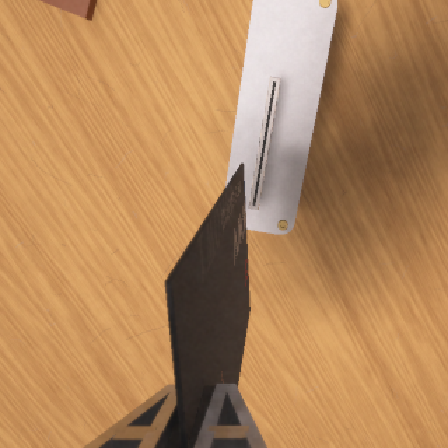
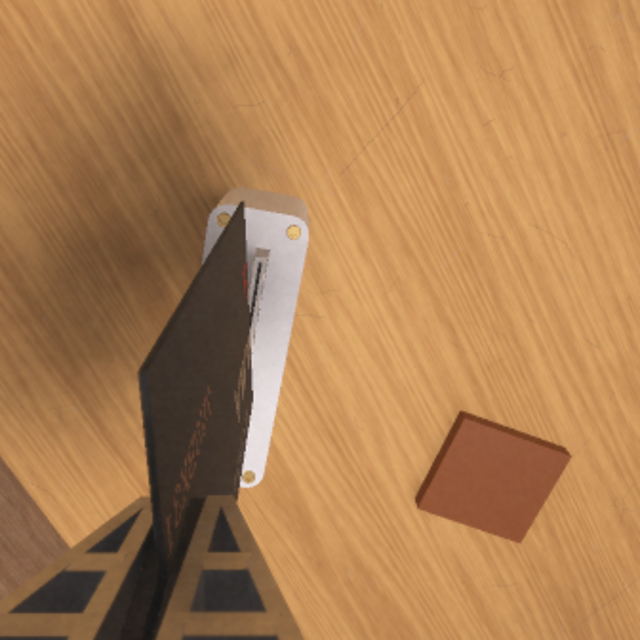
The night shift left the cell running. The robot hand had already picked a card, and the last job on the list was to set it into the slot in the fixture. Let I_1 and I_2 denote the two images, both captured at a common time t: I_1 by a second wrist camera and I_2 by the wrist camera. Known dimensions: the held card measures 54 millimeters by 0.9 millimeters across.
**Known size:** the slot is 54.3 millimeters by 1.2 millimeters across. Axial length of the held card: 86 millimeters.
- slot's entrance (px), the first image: (263, 146)
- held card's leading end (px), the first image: (246, 239)
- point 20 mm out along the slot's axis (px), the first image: (261, 152)
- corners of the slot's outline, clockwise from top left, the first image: (272, 83), (275, 84), (255, 204), (252, 203)
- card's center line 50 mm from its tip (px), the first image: (224, 318)
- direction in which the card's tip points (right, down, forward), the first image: [0.01, -0.25, 0.97]
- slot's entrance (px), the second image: (247, 336)
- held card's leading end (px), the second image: (247, 305)
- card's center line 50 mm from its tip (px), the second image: (218, 415)
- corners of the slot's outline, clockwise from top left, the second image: (258, 264), (261, 265), (238, 404), (234, 403)
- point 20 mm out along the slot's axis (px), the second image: (241, 364)
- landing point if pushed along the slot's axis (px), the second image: (259, 259)
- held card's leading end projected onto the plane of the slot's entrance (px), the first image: (254, 207)
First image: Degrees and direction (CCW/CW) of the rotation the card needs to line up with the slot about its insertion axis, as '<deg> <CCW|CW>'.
11 CW
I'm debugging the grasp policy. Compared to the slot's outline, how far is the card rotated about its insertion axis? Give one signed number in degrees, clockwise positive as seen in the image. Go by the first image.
-11°
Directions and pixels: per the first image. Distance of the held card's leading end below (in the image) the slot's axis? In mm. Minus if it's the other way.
27.4
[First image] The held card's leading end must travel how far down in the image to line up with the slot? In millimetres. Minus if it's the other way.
-27.4
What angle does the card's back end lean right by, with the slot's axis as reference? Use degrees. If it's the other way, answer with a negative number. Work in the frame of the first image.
0
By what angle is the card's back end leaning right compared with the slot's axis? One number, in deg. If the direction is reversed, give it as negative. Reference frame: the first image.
0
